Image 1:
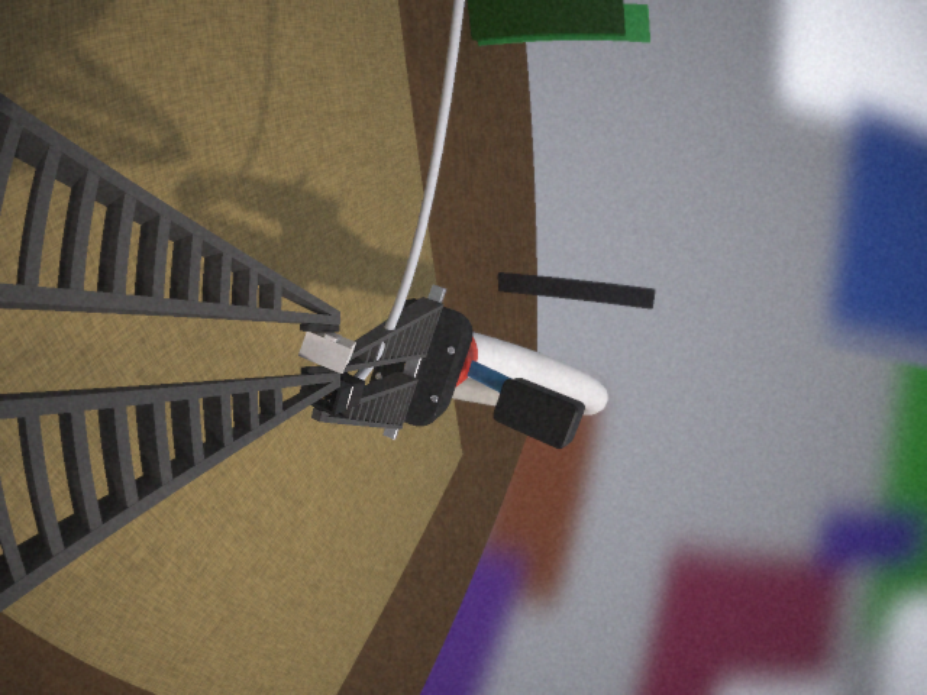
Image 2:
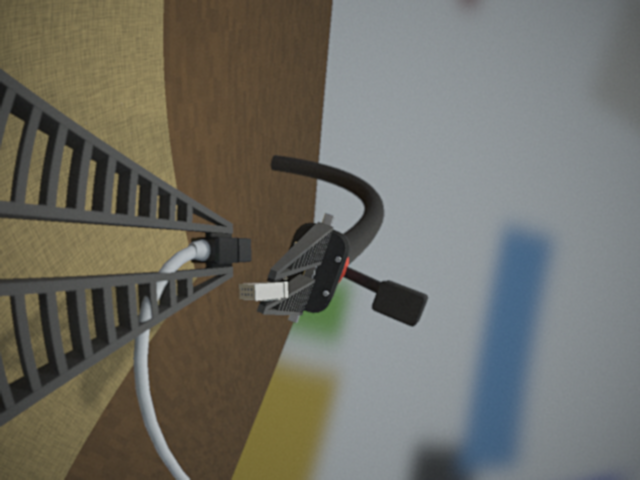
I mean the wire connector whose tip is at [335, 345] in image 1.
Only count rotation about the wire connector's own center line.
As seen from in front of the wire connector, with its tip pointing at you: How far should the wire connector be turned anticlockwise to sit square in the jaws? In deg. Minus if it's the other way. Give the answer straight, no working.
-22
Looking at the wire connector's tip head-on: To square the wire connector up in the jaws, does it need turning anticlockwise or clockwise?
clockwise
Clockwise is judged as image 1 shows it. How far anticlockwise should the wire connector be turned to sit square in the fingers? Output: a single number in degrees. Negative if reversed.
22
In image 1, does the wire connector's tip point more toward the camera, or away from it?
away
